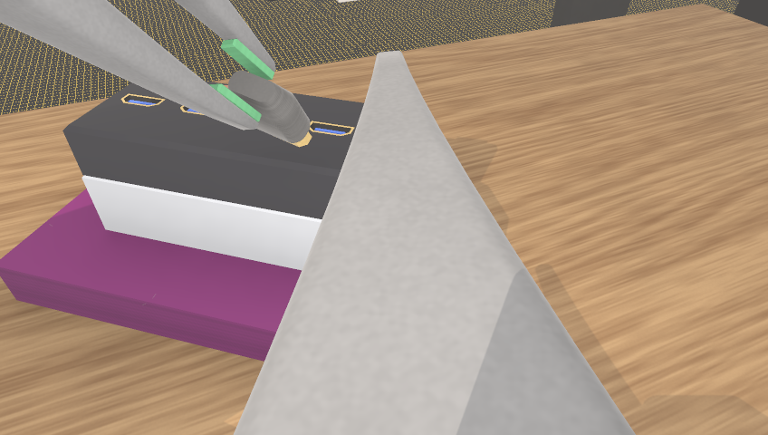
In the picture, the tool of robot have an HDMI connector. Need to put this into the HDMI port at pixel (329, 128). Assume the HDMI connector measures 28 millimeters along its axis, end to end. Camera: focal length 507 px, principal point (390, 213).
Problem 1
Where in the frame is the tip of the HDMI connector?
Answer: (289, 135)

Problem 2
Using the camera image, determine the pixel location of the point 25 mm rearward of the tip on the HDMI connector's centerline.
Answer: (257, 93)

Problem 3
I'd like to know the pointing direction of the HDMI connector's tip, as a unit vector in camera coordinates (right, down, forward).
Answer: [0.14, 0.29, 0.95]

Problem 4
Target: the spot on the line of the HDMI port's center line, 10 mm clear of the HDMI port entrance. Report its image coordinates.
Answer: (327, 103)

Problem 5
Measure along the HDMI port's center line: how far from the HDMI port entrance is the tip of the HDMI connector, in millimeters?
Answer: 11.6 mm

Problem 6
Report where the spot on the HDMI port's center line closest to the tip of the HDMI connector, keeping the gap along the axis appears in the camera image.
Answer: (327, 99)

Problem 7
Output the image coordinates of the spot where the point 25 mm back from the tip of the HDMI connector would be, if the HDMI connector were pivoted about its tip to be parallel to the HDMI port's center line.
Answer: (279, 55)

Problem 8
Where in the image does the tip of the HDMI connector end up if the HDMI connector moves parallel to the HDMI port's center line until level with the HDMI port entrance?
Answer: (293, 166)

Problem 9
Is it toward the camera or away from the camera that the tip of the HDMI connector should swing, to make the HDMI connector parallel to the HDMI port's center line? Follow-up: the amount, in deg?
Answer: Toward, 32 degrees

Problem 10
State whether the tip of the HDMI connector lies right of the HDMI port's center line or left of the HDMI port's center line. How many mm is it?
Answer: Left, 13.3 mm

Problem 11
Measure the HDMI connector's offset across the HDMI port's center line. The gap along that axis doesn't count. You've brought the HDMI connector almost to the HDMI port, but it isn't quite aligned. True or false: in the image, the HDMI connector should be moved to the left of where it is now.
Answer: False

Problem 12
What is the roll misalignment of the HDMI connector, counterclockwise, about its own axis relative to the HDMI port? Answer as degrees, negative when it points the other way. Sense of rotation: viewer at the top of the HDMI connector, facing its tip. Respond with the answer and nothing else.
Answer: -14

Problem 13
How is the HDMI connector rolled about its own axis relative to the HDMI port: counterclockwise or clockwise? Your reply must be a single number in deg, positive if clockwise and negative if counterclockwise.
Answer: 14

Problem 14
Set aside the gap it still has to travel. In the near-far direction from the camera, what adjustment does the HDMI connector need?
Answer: Move it farther from the camera.

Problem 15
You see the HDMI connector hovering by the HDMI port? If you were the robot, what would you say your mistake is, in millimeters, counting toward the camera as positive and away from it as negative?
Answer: +22.1 mm
